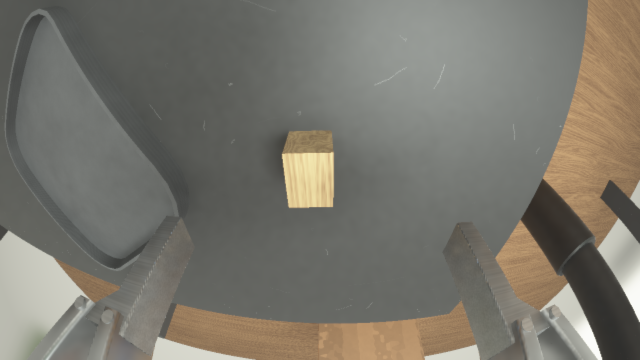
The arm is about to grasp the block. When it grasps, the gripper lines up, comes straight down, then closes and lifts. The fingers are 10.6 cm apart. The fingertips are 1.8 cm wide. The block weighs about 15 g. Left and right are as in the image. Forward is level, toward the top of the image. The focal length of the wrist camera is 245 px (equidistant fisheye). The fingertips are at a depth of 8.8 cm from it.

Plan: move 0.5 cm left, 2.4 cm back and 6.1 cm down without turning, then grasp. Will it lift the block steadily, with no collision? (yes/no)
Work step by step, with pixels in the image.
Open fingertips: (231, 191) and (394, 195)
Their height above the table: 1.3 cm
Way in: clear.
The fingers overlap it by 1.6 cm from their tips.
Width at the pads: 2.4 cm
Once gripped, the pads press on it head-on.
Weight: about 15 g
Center of mass: (310, 168), 1.6 cm horizontally from the middle of where it's gripped
The pads can hold that.
Answer: yes
